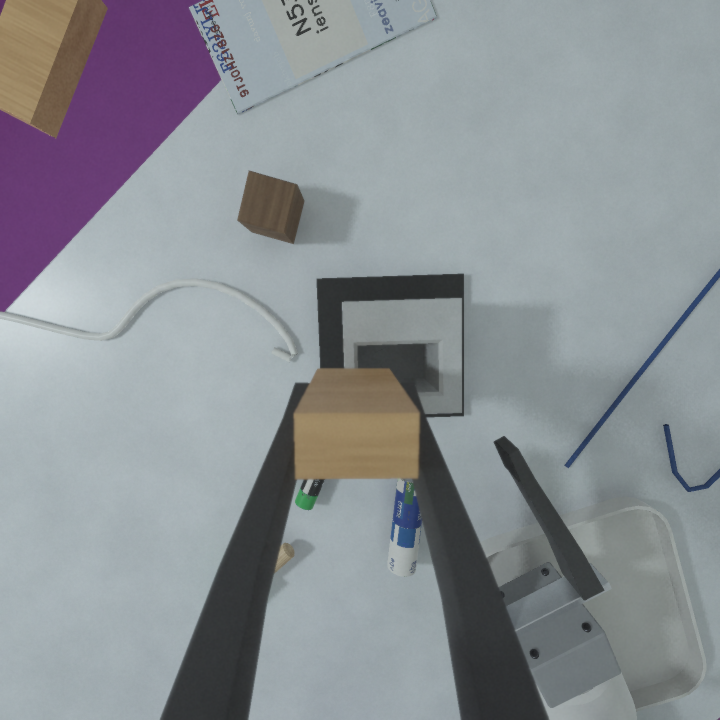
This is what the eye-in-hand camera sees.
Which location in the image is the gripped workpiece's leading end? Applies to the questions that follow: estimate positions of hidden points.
(353, 387)
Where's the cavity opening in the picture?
(398, 369)
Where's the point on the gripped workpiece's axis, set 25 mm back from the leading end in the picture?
(354, 398)
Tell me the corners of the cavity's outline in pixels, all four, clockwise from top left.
(357, 345), (439, 343), (439, 392), (358, 395)
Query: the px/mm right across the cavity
1.9
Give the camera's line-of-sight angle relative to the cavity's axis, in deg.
10.0
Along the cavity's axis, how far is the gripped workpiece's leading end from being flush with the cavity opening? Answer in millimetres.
Hard to tell when looking along the axis: probably 0 to 13 mm. A side view would settle it.
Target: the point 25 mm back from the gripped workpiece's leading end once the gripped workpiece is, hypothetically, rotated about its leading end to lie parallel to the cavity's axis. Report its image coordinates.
(353, 397)
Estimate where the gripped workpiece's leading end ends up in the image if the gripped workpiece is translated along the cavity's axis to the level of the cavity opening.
(353, 387)
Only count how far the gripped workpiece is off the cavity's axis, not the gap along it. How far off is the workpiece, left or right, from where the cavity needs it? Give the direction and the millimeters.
24.4 mm left
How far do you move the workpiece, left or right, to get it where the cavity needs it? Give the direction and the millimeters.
24.4 mm right
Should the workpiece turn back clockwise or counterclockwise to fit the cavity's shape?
counterclockwise
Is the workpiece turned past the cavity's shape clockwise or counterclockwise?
clockwise
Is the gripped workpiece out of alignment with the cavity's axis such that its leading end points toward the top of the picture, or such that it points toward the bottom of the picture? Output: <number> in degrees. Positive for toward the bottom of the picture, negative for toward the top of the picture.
-1.2
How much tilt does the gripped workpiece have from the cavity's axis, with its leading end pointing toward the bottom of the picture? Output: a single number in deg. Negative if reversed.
-1.2
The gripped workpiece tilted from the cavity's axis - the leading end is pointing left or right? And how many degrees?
0.9 deg left
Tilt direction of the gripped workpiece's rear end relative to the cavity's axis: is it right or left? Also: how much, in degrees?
0.9 deg right
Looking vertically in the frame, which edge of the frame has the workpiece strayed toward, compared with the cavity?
The bottom edge
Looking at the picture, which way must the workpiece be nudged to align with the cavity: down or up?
Up
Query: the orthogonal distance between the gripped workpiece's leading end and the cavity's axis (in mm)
26.3
